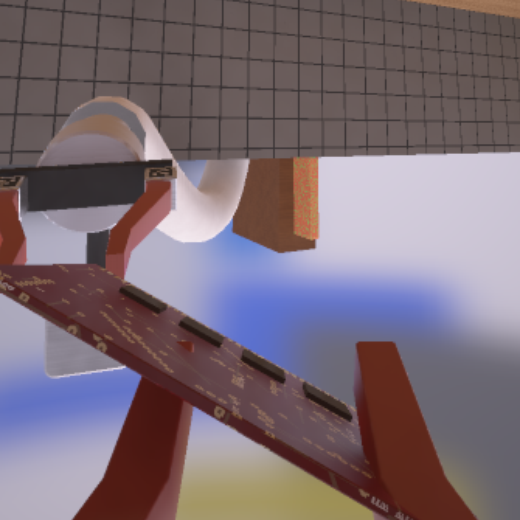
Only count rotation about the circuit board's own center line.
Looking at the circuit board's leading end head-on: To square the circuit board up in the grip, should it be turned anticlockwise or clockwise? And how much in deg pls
Clockwise, 25 degrees
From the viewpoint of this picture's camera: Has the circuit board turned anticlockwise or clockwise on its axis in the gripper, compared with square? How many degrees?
Clockwise, 25 degrees
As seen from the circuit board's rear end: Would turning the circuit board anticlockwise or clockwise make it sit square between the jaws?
Anticlockwise
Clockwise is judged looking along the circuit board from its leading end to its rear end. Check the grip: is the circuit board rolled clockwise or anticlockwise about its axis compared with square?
Anticlockwise
